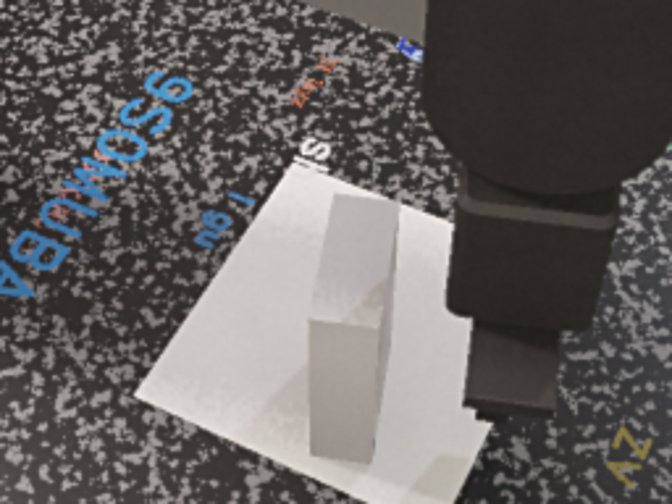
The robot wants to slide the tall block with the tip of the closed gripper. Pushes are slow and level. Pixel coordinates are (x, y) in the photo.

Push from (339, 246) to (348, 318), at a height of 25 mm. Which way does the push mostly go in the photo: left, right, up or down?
down

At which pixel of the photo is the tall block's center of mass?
(353, 333)

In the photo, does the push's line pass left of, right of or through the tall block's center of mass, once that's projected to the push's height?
Through it

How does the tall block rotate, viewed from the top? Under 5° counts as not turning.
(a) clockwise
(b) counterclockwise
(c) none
c
